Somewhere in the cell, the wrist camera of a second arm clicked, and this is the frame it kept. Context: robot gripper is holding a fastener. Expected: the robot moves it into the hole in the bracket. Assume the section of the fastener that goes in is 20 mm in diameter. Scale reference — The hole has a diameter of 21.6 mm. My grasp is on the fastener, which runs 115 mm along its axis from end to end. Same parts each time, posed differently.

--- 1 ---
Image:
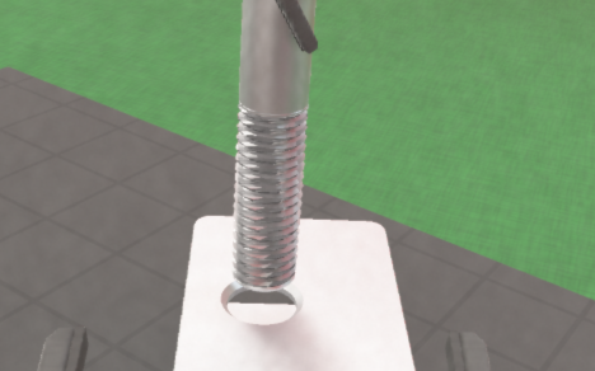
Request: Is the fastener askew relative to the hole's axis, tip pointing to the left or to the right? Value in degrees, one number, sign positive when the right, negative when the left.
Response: 0
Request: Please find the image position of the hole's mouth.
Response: (262, 298)

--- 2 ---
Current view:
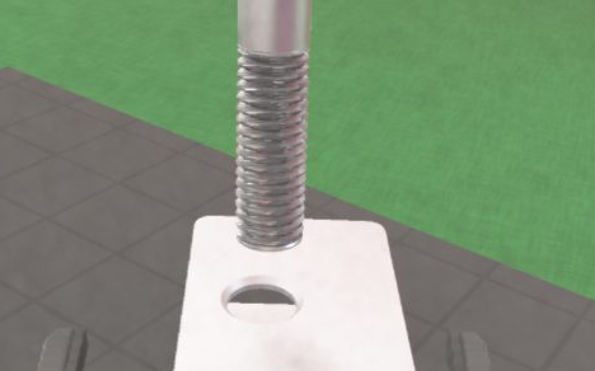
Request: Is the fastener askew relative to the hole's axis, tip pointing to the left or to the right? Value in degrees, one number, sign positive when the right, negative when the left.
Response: 2
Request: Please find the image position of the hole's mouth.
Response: (262, 298)

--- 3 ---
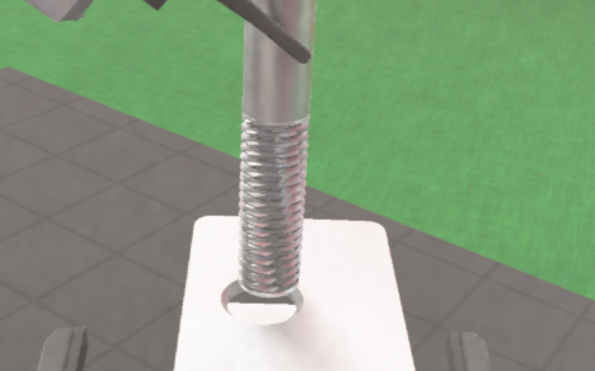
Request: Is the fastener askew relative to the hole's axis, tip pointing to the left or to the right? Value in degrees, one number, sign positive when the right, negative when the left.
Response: 1
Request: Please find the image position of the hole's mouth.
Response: (262, 298)
